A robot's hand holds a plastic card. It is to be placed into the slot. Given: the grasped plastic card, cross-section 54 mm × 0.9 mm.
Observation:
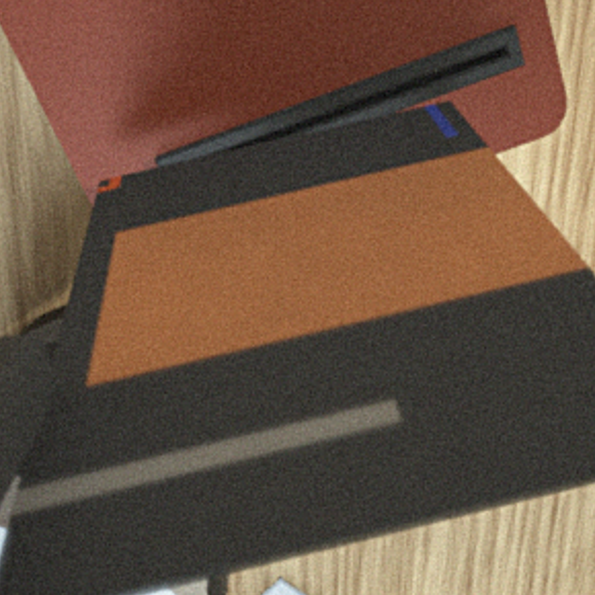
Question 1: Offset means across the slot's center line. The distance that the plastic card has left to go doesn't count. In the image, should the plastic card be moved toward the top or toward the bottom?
Top

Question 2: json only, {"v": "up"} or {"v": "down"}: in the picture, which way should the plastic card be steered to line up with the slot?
{"v": "up"}

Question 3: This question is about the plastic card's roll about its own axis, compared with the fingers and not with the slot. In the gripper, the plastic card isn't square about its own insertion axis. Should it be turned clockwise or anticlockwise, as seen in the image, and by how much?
clockwise, 8°

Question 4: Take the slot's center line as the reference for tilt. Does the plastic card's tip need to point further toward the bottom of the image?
Yes

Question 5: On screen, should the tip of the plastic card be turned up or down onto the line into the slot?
down

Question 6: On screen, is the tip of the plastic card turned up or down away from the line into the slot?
up

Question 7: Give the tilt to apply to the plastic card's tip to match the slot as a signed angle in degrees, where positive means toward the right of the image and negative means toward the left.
+5°

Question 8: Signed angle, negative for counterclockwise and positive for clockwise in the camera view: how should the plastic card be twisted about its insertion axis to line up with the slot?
-8°

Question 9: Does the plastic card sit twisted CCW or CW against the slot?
It sits twisted 8° CW.

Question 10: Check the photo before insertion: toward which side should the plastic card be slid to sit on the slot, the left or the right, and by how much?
The right, 9.5 mm
